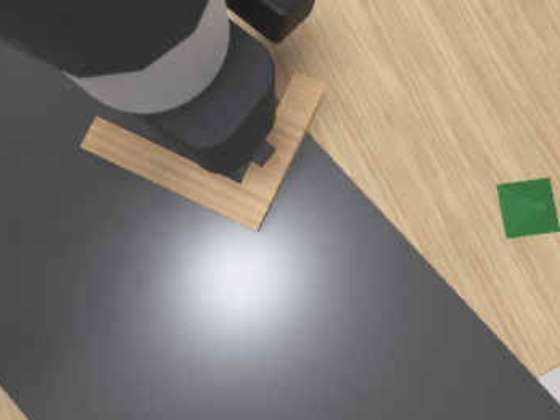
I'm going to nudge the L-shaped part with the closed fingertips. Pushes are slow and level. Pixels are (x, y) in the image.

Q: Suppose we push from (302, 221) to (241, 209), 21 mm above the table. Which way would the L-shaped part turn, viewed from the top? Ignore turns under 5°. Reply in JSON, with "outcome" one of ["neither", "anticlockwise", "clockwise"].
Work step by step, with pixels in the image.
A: In the image, it goes mostly left.
The center of mass is at (221, 161).
The push's line passes below the center of mass.
Pushing left, below the center of mass, turns it clockwise.
Answer: {"outcome": "clockwise"}
